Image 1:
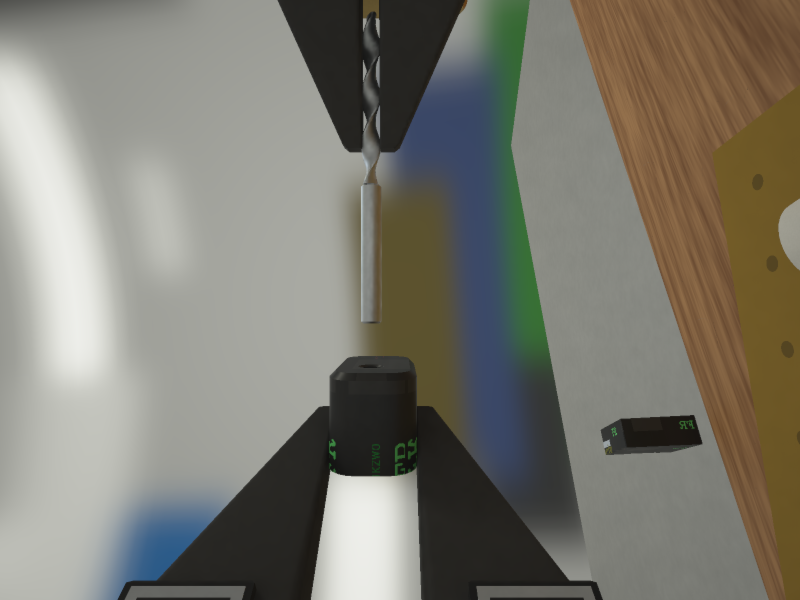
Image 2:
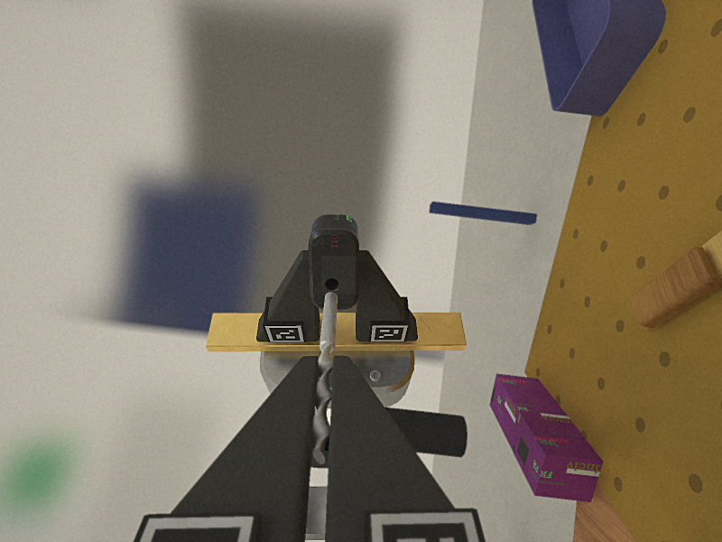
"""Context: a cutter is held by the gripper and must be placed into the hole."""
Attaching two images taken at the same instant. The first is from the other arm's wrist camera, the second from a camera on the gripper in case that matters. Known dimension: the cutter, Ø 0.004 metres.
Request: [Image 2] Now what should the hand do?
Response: It's lined up and straight, so guide it straight in.

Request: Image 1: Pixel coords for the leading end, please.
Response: [371, 323]

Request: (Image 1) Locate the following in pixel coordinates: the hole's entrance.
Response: [371, 366]

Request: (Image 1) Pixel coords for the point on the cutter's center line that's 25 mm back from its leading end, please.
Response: [371, 198]

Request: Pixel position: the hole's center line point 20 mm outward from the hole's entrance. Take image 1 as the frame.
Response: [371, 266]

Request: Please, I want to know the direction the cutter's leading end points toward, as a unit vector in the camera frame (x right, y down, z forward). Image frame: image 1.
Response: [0.00, 1.00, -0.01]

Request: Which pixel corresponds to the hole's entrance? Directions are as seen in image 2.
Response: [332, 284]

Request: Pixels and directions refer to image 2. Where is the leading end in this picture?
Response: [331, 296]

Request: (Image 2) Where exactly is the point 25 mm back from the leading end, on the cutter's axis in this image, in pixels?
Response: [327, 341]

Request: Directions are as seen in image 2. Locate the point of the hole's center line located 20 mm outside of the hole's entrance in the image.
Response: [329, 315]

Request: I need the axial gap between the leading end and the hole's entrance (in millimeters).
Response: 9

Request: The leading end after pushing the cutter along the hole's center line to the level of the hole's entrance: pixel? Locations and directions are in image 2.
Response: [332, 284]

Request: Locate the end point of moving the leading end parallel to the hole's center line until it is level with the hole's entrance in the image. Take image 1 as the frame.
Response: [371, 366]
